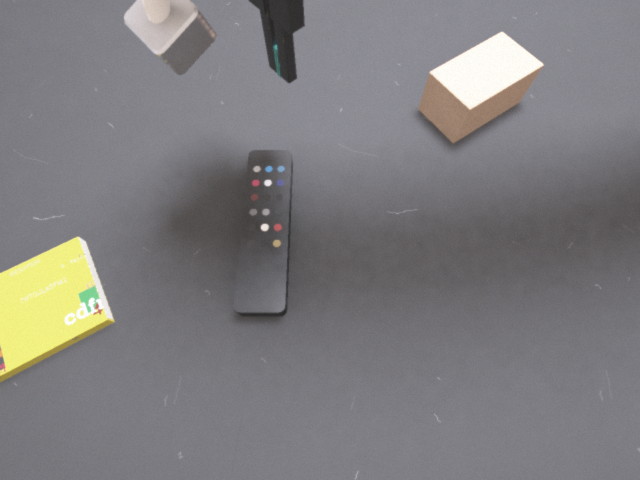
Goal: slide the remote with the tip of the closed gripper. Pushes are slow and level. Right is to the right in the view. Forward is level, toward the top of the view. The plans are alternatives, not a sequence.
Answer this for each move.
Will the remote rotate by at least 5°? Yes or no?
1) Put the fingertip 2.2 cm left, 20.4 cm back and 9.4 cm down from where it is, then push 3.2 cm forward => No
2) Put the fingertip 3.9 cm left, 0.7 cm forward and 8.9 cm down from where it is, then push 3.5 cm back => No
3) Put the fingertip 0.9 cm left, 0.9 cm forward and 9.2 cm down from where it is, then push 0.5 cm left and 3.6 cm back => No
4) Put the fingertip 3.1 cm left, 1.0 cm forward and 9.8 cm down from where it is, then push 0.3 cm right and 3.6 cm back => No
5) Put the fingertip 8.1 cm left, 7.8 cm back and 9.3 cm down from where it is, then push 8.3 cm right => Yes
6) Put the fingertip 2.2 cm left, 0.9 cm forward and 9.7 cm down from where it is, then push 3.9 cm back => No
